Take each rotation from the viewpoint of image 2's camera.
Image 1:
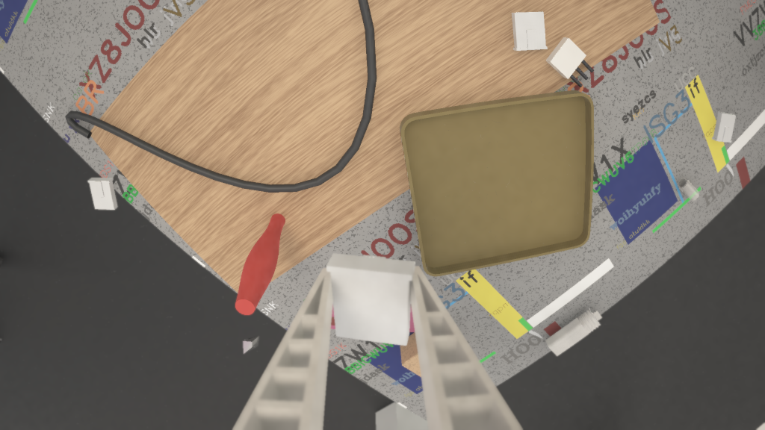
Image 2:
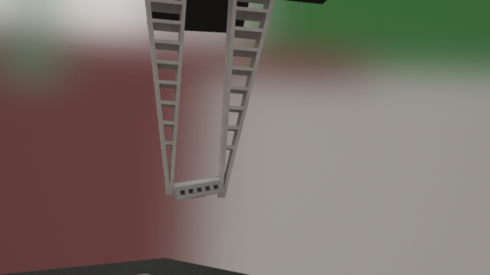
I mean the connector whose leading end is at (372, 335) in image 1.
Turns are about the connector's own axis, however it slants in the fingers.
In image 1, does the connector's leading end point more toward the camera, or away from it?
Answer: away

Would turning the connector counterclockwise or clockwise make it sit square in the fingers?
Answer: clockwise
